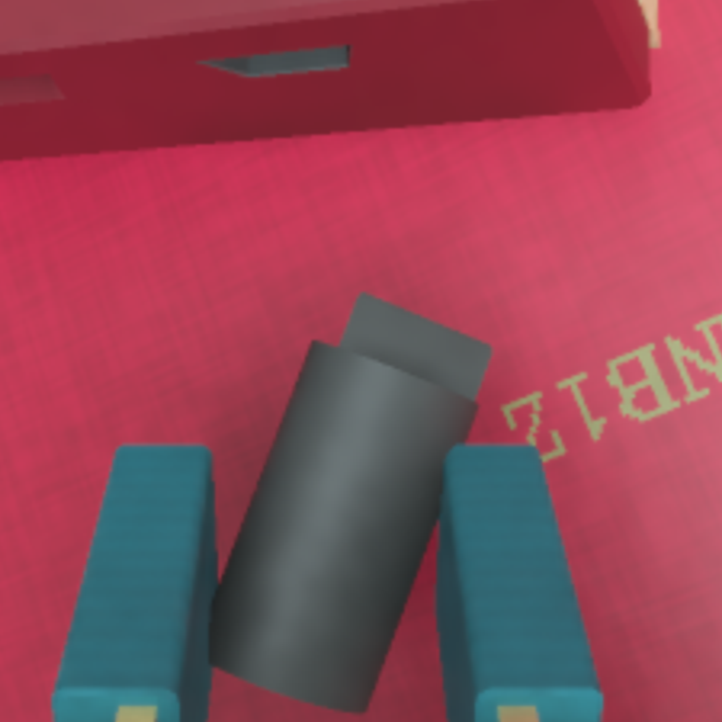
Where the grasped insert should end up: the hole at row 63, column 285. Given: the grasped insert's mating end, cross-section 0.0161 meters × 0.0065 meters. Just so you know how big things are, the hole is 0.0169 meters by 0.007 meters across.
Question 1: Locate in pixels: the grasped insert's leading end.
[417, 317]
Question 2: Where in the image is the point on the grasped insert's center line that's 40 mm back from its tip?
[282, 677]
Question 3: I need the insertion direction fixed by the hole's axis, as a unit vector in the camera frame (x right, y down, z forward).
[0.00, -1.00, 0.10]
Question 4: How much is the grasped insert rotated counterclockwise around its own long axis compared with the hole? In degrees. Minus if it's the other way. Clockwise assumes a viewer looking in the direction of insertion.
-38
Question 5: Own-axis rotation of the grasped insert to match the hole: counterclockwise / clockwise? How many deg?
Counterclockwise, 38°
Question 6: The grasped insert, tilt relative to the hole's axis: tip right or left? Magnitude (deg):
Right, 21°
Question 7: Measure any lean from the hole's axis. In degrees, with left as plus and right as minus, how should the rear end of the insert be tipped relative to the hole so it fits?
-21°
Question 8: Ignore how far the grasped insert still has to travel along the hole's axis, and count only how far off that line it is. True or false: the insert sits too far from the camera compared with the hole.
True
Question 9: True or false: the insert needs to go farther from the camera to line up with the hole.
False
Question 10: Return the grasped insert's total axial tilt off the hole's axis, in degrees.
21°
